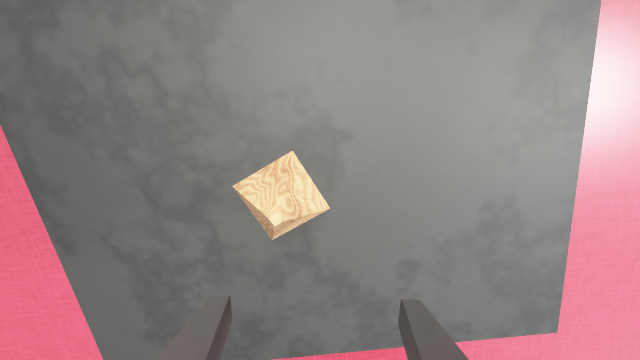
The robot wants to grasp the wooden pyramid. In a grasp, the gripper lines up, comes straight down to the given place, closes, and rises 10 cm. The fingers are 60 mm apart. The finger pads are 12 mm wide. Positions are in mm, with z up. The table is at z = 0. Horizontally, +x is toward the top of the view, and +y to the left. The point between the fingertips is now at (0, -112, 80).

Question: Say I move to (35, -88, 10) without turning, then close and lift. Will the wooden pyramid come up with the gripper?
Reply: No
